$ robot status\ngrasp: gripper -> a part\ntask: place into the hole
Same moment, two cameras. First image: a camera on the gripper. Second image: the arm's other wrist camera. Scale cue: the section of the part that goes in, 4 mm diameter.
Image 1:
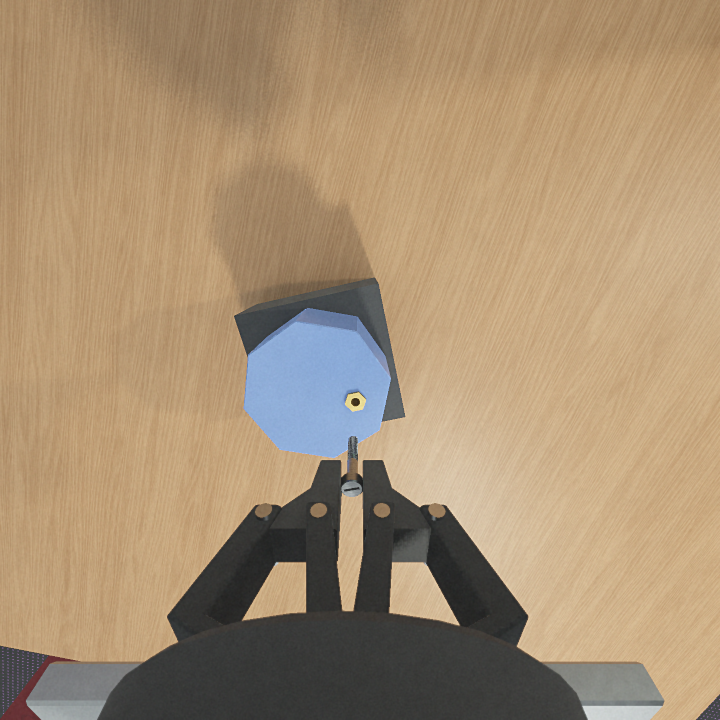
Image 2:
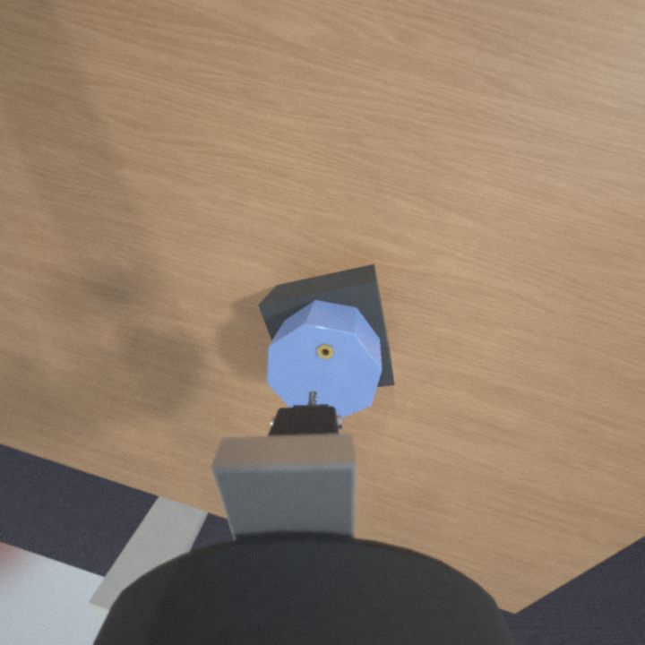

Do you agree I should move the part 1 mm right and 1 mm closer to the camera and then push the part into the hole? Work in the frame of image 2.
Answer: No. Swing the part's tail end 7° left, pivoting on its tip. Then make that move, and slide it straight in.
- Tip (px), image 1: (353, 439)
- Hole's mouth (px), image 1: (355, 402)
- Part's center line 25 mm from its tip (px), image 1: (351, 487)
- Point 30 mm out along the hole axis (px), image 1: (354, 433)
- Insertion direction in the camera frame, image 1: [0.00, -0.29, 0.96]
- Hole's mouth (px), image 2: (325, 352)
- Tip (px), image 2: (313, 393)
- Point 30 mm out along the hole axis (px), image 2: (317, 384)
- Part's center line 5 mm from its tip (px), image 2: (312, 400)
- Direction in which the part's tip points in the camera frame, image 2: [0.05, -0.45, 0.89]
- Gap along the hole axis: 36 mm
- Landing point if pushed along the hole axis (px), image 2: (323, 352)
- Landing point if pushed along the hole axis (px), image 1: (354, 400)
